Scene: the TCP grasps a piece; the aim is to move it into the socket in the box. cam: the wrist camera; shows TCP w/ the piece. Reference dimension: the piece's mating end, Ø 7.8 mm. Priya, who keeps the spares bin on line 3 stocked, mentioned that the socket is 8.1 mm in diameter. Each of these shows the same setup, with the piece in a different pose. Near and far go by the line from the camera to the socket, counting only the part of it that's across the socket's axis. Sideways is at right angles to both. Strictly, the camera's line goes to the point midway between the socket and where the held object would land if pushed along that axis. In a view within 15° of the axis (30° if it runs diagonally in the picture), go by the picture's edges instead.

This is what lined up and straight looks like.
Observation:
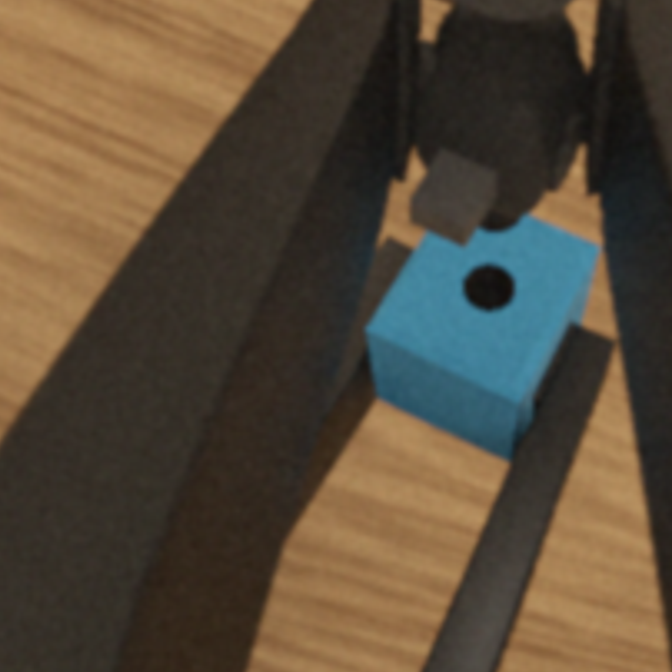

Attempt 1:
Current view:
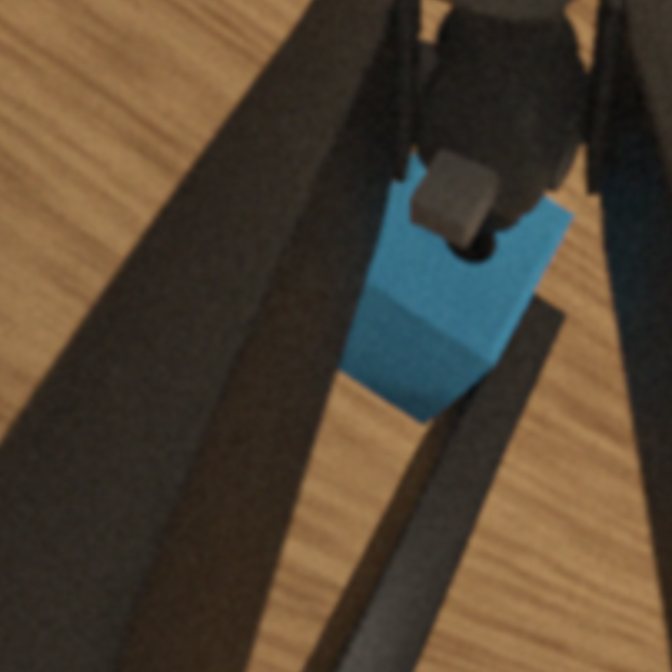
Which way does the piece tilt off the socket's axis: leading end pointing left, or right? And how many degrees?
Right, 17°
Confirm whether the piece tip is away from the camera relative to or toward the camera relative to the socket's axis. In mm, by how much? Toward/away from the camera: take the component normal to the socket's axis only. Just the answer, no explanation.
Toward, 2 mm
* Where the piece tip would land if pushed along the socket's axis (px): (464, 245)

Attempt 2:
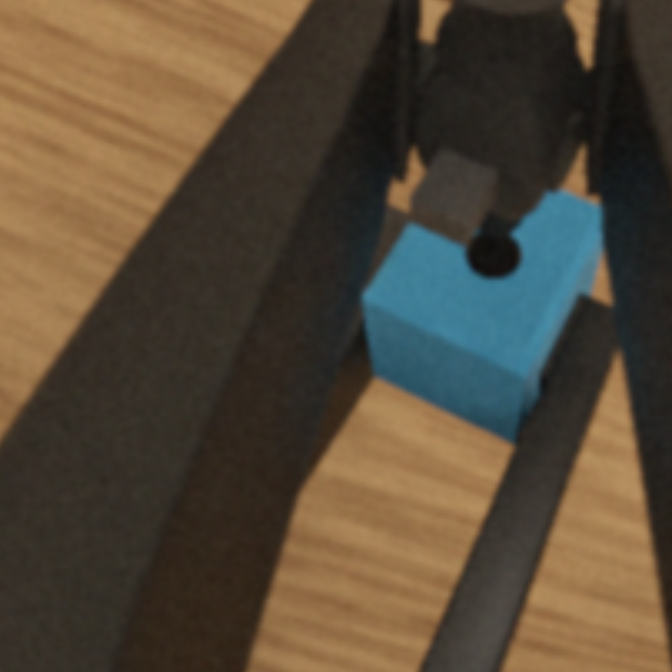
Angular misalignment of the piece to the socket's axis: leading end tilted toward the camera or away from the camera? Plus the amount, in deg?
Toward, 1°
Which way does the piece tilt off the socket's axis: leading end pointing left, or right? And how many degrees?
0°
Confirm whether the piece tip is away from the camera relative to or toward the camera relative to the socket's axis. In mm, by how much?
0 mm
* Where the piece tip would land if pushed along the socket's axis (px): (492, 254)

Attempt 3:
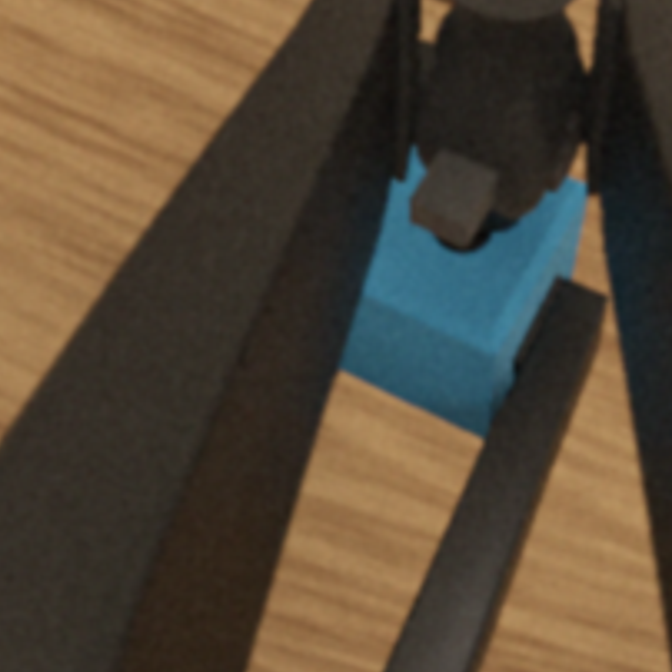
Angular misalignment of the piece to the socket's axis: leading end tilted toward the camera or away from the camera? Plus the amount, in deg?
Away, 3°
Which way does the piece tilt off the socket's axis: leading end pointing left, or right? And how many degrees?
0°
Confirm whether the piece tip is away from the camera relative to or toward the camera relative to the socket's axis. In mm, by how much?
Away, 2 mm
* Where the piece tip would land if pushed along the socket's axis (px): (494, 213)

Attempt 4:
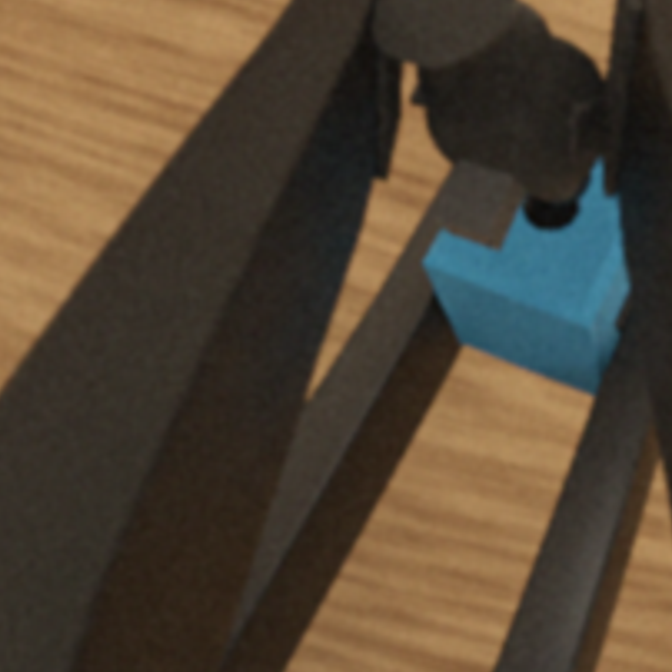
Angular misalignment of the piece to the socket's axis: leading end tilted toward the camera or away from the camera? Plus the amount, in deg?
Away, 6°
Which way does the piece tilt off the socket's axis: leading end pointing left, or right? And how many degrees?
Right, 10°
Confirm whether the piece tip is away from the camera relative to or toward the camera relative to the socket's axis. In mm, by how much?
Away, 1 mm
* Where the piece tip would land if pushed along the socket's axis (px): (568, 198)

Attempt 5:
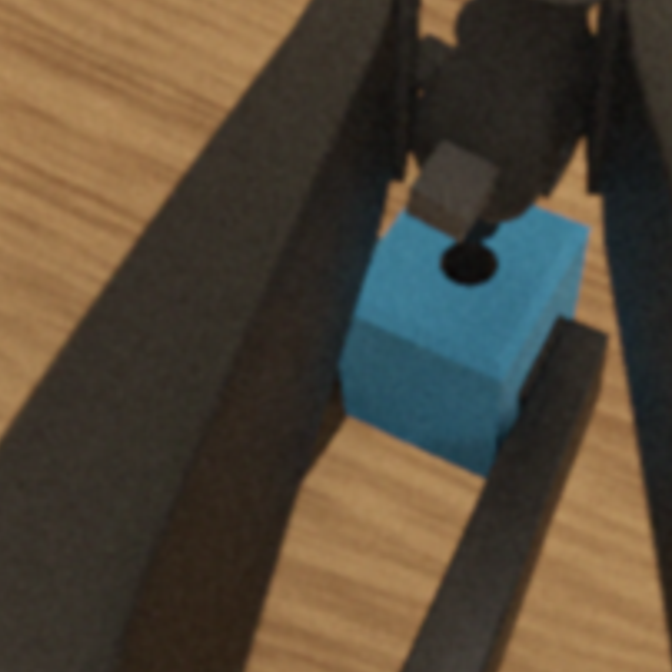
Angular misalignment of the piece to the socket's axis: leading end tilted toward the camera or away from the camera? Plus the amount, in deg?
Away, 5°
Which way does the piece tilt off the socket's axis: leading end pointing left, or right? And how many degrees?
Left, 8°
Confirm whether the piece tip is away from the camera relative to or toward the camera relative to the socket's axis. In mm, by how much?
0 mm
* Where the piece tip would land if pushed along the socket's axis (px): (468, 263)

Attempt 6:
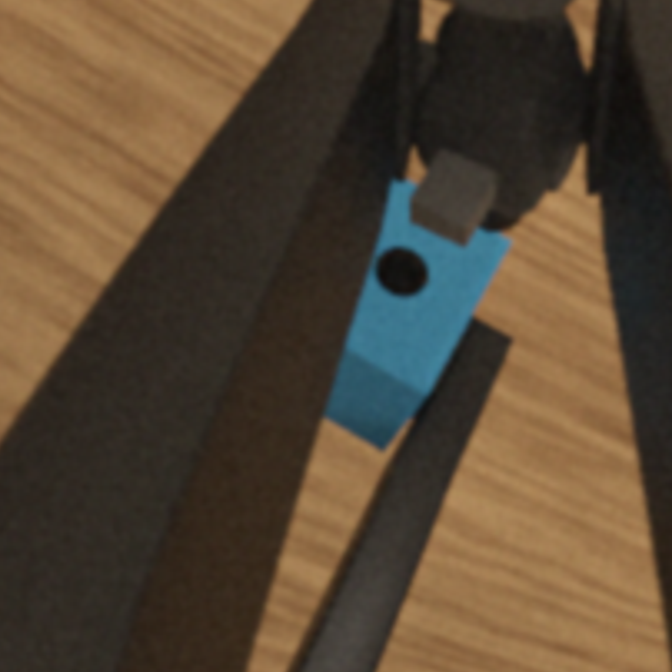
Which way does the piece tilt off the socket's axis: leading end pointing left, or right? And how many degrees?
Right, 14°
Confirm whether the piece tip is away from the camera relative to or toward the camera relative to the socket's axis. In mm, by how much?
Away, 5 mm
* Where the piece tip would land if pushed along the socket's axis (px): (457, 269)
